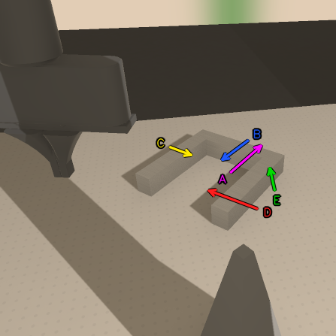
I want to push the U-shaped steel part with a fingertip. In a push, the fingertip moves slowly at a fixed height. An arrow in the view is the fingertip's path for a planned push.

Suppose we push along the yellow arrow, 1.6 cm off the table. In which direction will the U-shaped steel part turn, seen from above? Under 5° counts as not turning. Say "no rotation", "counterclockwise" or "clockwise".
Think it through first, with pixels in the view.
The push goes from (170, 147) to (190, 154).
In the view, it goes mostly right.
The center of mass is at (219, 167).
The push's line passes through the center of mass.
Pushing right, through the center of mass, slides it with almost no turn.
Answer: no rotation
